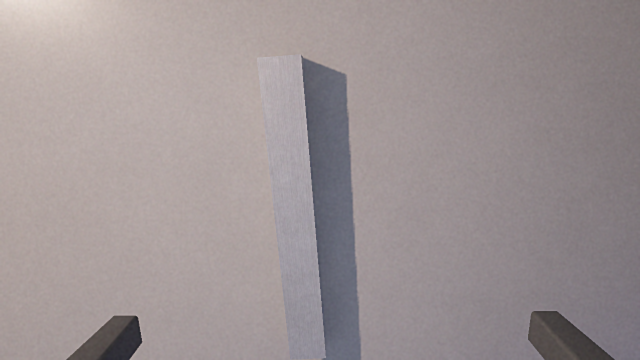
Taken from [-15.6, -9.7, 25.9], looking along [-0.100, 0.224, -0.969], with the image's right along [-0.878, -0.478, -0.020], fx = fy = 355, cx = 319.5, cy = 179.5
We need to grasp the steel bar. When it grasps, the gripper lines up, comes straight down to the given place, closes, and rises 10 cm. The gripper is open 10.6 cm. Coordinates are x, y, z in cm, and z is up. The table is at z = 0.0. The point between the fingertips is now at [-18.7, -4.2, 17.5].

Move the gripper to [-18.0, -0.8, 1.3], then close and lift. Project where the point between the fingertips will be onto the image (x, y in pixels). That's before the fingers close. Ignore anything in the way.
[297, 216]

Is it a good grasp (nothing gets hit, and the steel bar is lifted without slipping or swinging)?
Yes

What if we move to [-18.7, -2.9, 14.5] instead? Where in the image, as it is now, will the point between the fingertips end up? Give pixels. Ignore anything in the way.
[313, 300]
